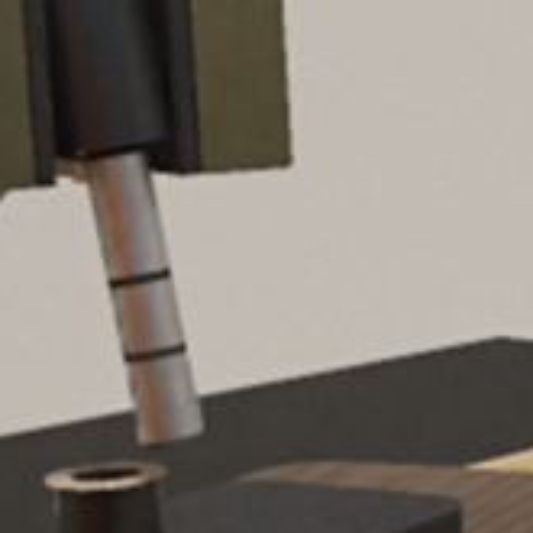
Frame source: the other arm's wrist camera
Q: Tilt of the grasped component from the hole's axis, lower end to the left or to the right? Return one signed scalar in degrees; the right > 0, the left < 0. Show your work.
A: Lower end at [173, 445]
30 mm back along its center line: [113, 148]
If it were straight, that would be at [152, 144]
The difference has a component of 39.4 px to the left
At about 10.41 px/mm, that's 39.4 / 10.41 = 3.8 mm
Its upper end leans asin(3.8 / 30) = 7° that way, so its lower end points to the right
Final answer: 7
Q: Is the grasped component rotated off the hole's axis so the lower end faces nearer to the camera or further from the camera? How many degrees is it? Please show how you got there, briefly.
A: If it were straight, the grasped component would be seen about 79° from end-on
It's seen about 83° from end-on
Its upper end leans 83 - 79 = 4° further from the camera, so its lower end points nearer to the camera
Final answer: 4 degrees nearer
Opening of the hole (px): [106, 475]
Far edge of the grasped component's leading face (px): [173, 442]
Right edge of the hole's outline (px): [142, 472]
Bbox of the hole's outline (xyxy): [70, 468, 142, 483]
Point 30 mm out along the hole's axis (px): [83, 177]
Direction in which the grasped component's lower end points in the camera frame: [0.18, 0.98, 0.11]
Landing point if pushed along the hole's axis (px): [176, 475]
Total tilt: 8 degrees
